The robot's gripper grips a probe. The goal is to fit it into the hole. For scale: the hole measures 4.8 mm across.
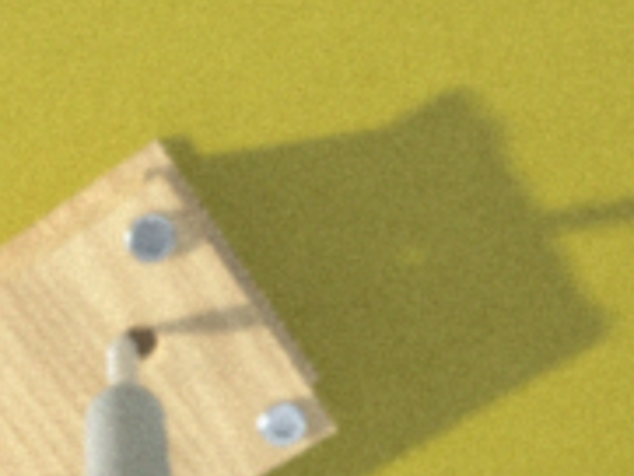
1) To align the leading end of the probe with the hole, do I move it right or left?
Right
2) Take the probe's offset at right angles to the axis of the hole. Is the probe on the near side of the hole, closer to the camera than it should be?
Yes
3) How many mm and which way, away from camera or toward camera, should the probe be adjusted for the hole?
1.8 mm away from the camera.
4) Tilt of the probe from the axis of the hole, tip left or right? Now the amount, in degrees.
0°
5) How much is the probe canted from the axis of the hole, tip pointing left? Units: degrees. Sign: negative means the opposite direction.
0
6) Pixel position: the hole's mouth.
(141, 345)
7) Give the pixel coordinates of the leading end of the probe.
(122, 335)
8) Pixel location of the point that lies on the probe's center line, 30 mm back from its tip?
(126, 435)
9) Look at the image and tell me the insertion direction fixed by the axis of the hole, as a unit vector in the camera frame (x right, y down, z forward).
[0.01, -0.49, 0.87]
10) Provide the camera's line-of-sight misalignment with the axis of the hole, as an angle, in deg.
23°
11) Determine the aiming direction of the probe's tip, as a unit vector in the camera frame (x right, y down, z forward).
[0.02, -0.48, 0.88]
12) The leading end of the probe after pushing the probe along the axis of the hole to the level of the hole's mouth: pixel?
(122, 334)
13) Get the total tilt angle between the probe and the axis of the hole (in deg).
0°
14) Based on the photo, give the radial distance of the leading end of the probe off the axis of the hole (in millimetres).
3.0 mm
